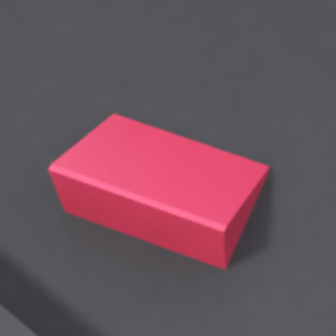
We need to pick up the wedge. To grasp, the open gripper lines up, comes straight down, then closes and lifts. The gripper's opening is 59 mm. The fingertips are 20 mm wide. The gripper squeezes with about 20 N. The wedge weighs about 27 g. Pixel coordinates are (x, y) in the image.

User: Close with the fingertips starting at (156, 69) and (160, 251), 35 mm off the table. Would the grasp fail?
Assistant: Yes
